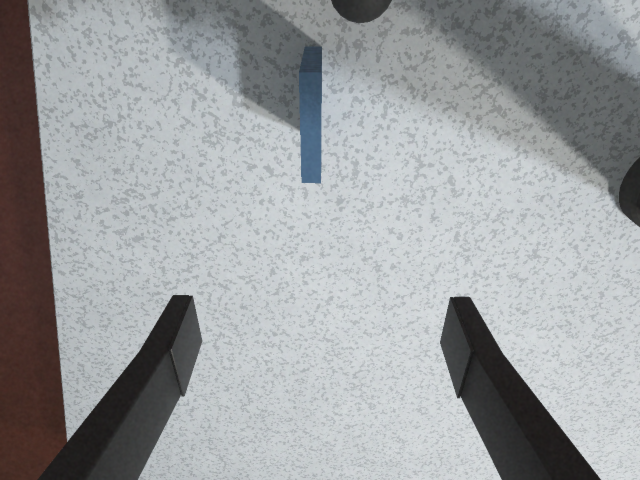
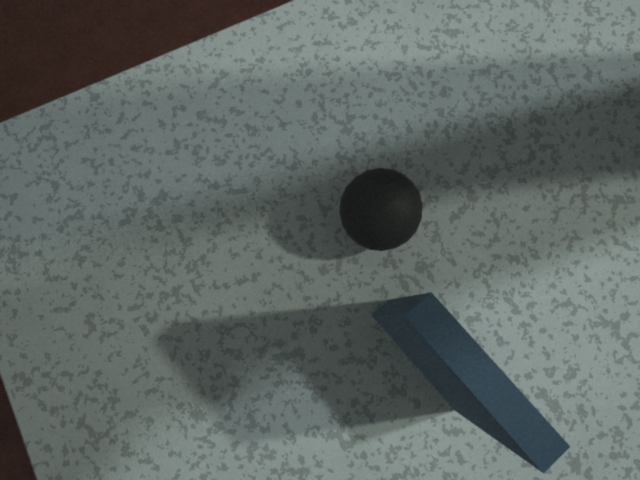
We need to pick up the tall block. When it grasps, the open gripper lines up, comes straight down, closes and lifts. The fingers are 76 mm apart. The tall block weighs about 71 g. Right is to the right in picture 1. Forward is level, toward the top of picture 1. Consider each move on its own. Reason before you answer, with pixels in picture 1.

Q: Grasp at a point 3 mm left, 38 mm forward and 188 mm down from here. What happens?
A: Open fingertips: [257, 67] and [377, 68]
Their height above the table: 54 mm
Way in: clear.
The fingers overlap it by 38 mm from their tips.
Width at the pads: 12 mm
Once gripped, the pads press on it head-on.
Weight: about 71 g
Center of mass: [312, 109], 28 mm horizontally from the middle of where it's gripped
The pads can hold that.
Answer: It's held firmly, and lifts cleanly.

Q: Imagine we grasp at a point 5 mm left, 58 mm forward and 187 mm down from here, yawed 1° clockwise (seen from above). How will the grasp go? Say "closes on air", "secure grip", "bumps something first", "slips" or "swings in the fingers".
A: Open fingertips: [251, 30] and [376, 35]
Their height above the table: 55 mm
Way in: clear.
Between the pads: nothing. They close 6 mm to the side of it.
Answer: closes on air

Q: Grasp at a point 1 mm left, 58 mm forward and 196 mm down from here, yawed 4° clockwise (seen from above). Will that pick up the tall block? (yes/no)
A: Open fingertips: [259, 26] and [380, 35]
Their height above the table: 46 mm
Way in: clear.
Between the pads: nothing. They close 6 mm to the side of it.
Answer: no

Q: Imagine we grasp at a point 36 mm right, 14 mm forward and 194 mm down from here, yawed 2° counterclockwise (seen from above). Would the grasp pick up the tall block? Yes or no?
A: Open fingertips: [318, 106] and [431, 101]
Their height above the table: 48 mm
Way in: a finger hits the tall block at [317, 141].
Answer: No

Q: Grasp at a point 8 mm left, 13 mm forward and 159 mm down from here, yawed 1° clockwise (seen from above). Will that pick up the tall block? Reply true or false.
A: Open fingertips: [247, 118] and [371, 121]
Their height above the table: 83 mm
Way in: clear.
The fingers overlap it by 10 mm from their tips.
Width at the pads: 12 mm
Once gripped, the pads press on it head-on.
Weight: about 71 g
Center of mass: [312, 109], 4 mm horizontally from the middle of where it's gripped
The pads can hold that.
Answer: true
